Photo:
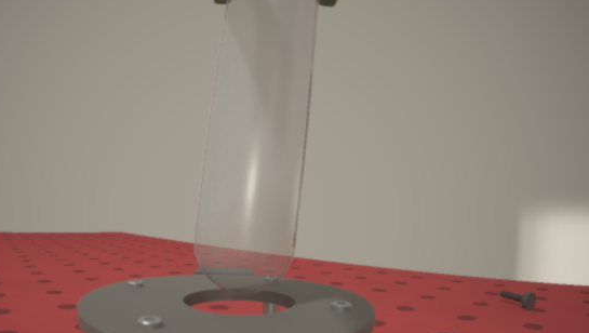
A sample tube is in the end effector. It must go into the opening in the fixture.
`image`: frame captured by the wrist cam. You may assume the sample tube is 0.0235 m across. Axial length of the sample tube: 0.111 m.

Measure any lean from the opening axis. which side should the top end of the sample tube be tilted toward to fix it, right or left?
left
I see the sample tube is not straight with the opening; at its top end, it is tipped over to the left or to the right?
It is tipped to the right.
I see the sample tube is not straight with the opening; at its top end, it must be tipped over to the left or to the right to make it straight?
It must be tipped to the left.
